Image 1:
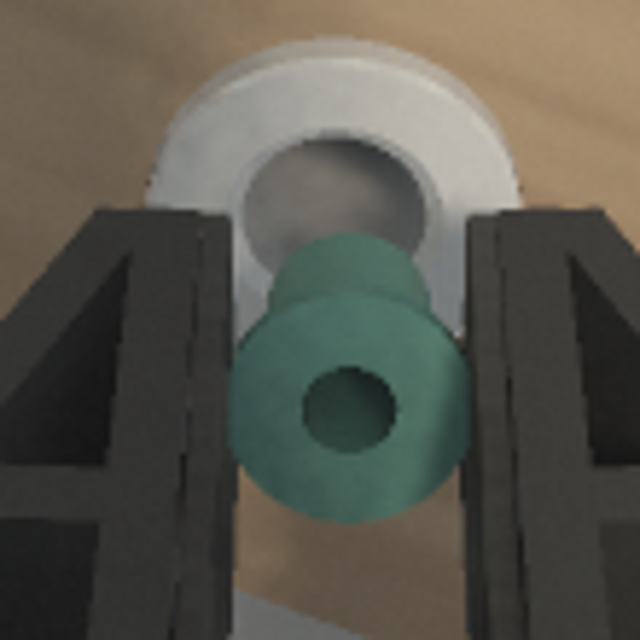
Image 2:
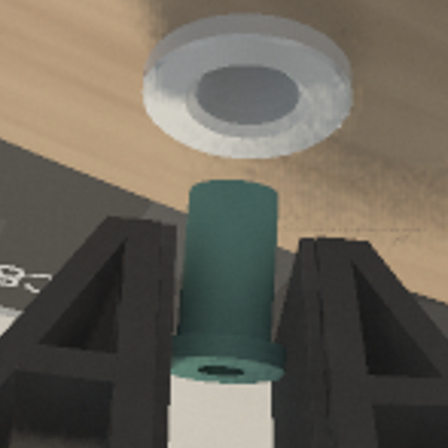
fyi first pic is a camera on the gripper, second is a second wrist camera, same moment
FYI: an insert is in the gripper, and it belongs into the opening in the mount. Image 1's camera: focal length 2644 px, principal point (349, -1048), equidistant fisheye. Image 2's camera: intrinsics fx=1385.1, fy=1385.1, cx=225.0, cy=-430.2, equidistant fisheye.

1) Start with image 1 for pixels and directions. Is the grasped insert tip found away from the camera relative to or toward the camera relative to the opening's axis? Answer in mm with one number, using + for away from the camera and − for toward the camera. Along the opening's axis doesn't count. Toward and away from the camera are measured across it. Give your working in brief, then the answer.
Image 1: tip at (349, 308), opening at (333, 225)
Image 2: tip at (234, 194), opening at (247, 102)
Let g be the gap along the axis, d the offset away from image 1's camera, and s the offset to the right in image 1
s ≈ 0.8 mm
In image 1 it looks 4.2 mm out along the axis: 0.47 g + 0.88 d - 0.01 s = 4.2
In image 2 it looks 8.2 mm out along the axis: 0.8 g - 0.6 d - 0.08 s = 8.2
Solving: g = 9.9 mm, d = -0.5 mm
=> -0.5

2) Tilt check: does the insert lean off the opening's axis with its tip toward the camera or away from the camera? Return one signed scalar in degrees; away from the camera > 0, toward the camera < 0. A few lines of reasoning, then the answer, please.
If it were straight, the insert would be seen about 30° from end-on
It's seen about 16° from end-on
Its rear end leans 30 - 16 = 14° toward the camera, so its tip points away from the camera
=> 14
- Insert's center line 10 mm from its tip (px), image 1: (349, 368)
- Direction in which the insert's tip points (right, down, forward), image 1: [0.00, 0.23, 0.97]
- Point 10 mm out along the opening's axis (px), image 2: (244, 192)
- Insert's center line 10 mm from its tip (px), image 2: (226, 301)
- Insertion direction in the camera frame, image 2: [0.04, -0.52, 0.86]
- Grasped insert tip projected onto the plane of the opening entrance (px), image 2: (238, 105)
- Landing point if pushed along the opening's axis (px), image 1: (349, 215)
